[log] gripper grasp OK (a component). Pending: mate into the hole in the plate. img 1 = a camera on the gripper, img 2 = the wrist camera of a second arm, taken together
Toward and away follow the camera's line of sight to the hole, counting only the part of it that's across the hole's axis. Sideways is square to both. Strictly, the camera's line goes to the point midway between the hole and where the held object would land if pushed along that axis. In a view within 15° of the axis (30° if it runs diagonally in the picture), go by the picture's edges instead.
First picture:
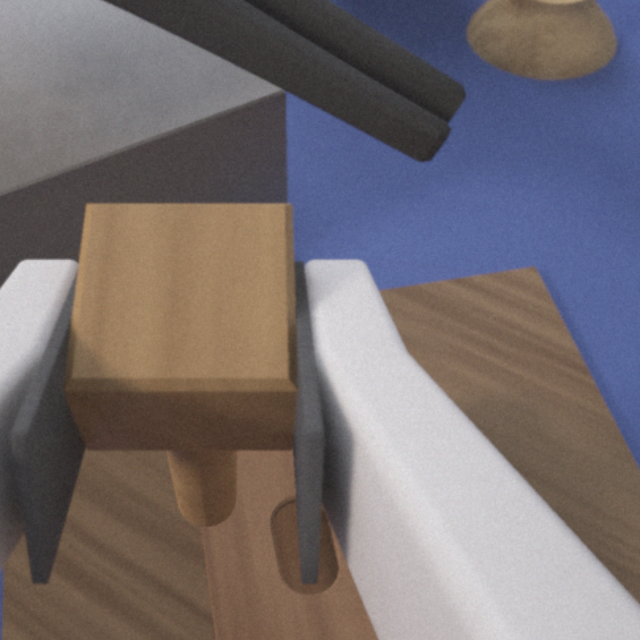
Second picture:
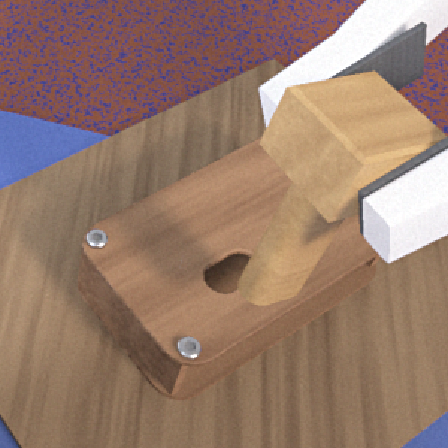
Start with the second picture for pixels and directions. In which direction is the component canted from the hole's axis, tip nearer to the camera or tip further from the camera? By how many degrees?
9° nearer
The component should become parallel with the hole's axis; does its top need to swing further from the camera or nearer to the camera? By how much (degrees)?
9° nearer
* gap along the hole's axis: 18 mm
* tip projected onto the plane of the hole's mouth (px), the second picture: (252, 321)
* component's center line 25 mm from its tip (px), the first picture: (200, 413)
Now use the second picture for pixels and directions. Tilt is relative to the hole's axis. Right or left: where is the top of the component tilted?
right
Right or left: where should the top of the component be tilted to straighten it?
left
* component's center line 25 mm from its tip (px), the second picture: (306, 222)
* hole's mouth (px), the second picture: (232, 270)
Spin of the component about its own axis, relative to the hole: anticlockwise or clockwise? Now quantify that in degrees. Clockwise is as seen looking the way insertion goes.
10° clockwise
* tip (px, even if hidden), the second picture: (268, 287)
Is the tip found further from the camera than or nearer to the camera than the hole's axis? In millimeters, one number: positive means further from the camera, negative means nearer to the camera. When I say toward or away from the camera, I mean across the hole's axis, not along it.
-13
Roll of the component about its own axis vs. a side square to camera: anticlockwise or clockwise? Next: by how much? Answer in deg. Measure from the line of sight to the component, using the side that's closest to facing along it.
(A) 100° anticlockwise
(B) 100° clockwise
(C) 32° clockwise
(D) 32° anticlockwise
C
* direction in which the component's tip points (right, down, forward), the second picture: [-0.15, 0.72, 0.68]
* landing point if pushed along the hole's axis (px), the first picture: (215, 523)
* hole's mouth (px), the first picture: (305, 543)
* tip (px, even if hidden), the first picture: (207, 475)
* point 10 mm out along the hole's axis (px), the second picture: (240, 250)
